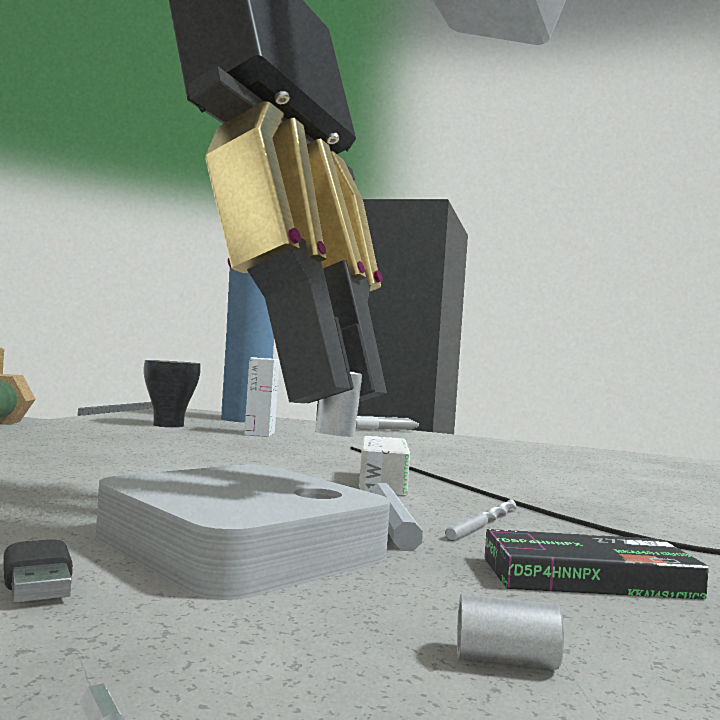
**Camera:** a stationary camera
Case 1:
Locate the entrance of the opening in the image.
(317, 493)
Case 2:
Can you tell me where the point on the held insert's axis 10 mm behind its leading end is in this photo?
(338, 403)
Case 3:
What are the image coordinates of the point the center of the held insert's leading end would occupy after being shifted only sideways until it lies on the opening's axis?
(321, 434)
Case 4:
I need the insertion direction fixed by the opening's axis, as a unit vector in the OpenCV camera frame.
[-0.07, 1.00, 0.01]
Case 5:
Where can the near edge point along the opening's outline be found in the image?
(317, 498)
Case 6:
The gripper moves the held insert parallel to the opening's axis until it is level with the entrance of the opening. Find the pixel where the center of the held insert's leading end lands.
(330, 492)
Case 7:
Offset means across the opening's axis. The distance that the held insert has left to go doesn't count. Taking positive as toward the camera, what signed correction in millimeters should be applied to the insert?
+2.7 mm
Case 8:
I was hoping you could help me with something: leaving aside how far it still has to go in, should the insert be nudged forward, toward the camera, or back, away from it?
forward
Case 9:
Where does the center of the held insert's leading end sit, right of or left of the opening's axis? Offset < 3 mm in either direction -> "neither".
Right
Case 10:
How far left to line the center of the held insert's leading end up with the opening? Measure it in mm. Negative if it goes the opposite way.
4.2
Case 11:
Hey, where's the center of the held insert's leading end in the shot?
(334, 434)
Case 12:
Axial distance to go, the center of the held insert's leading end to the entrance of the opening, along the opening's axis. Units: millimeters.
19.3 mm
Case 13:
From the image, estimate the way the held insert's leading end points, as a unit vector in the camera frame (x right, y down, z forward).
[-0.12, 0.99, -0.04]
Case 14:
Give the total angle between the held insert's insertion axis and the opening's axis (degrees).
4
